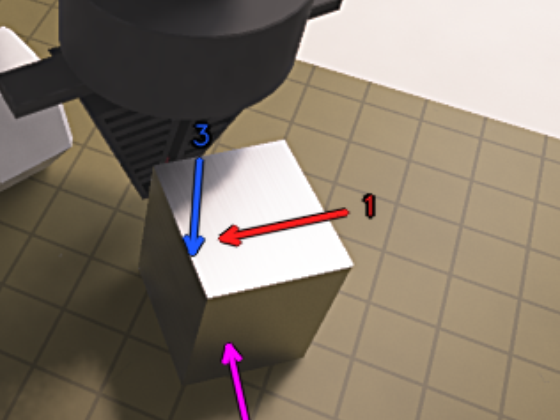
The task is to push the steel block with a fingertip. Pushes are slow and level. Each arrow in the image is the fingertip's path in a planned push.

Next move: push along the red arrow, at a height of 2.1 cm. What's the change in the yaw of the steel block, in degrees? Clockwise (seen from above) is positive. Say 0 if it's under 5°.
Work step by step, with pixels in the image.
The push goes from (345, 212) to (222, 238).
In the image, it goes mostly left.
The center of mass is at (231, 266). Projected to the push's height, it's at (227, 281).
The push's line passes above the center of mass.
Pushing left, above the center of mass, turns it counterclockwise.
Answer: -37
